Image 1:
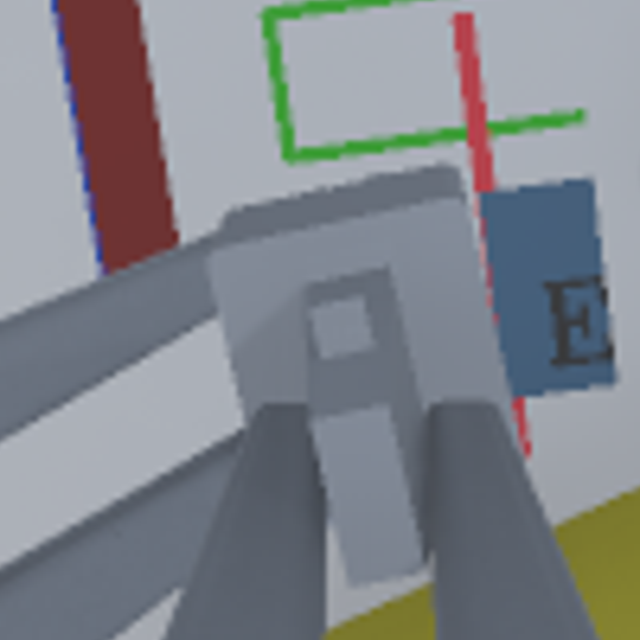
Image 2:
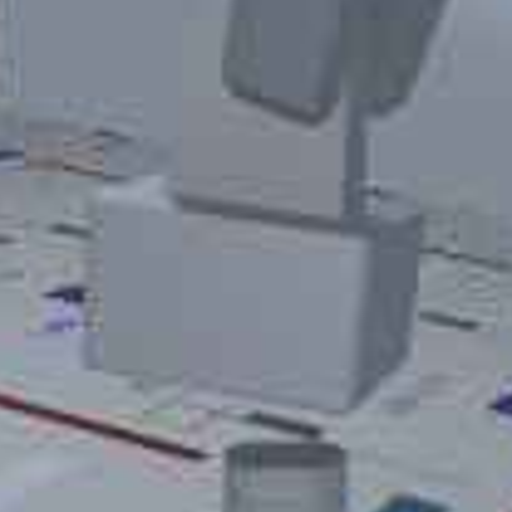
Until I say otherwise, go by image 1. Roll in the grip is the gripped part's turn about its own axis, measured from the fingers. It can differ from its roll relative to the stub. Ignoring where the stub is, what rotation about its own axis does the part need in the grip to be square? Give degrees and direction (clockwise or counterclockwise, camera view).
12° clockwise

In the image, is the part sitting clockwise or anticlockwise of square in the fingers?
anticlockwise

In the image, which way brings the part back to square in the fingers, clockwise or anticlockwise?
clockwise

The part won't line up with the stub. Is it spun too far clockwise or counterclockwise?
It's spun 18° too far clockwise.

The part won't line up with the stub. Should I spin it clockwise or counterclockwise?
Spin it 18° counterclockwise.

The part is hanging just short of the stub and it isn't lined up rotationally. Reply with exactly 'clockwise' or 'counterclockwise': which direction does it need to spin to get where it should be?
counterclockwise

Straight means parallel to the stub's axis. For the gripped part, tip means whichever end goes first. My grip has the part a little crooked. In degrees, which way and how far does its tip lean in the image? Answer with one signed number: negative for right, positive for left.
3°

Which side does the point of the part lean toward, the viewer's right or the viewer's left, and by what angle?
The viewer's left, 3°

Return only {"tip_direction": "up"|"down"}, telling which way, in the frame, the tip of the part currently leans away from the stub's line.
{"tip_direction": "up"}

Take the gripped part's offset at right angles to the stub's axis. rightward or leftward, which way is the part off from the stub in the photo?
rightward

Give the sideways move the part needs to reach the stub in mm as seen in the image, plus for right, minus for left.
-1.5 mm

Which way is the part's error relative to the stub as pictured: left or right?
Right

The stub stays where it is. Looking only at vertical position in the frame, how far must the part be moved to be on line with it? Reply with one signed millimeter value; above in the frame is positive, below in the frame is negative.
-3.6 mm

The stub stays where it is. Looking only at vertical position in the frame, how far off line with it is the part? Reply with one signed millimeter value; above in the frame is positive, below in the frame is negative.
+3.6 mm
